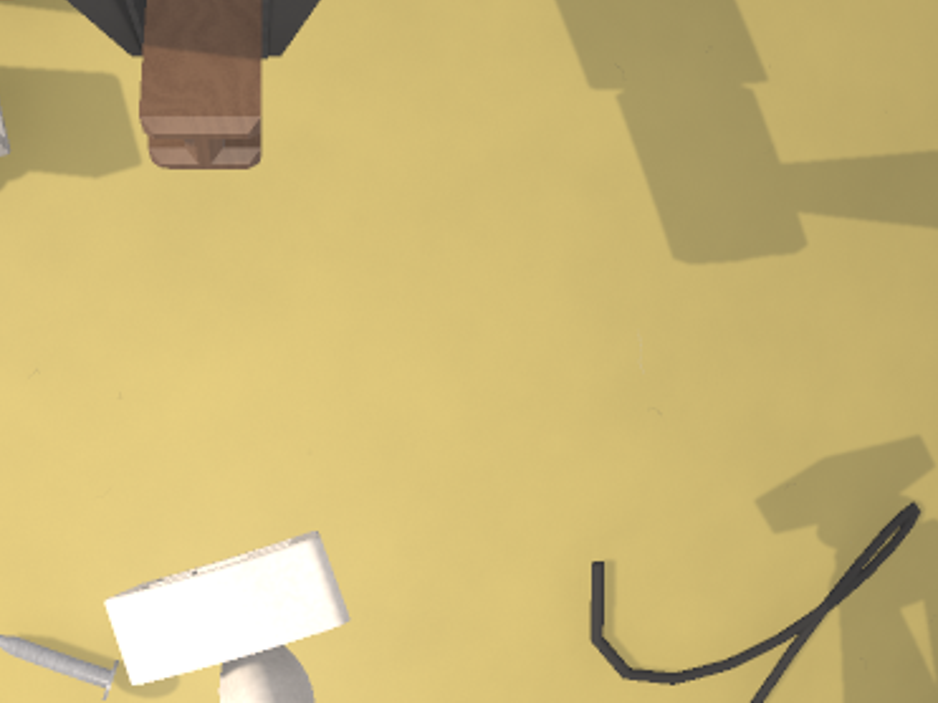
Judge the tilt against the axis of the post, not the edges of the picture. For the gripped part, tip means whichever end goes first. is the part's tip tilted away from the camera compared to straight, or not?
yes

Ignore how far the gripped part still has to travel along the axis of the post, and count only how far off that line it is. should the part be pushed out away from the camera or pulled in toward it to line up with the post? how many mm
pushed out away from the camera, 6.6 mm

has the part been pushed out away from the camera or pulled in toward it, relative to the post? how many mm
pulled in toward the camera, 6.6 mm

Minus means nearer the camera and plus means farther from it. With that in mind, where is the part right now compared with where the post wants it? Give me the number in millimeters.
-6.6 mm

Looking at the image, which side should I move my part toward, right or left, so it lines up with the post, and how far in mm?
Left, 3.3 mm

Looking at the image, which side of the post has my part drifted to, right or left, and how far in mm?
Right, 3.3 mm

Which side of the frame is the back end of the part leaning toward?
Right
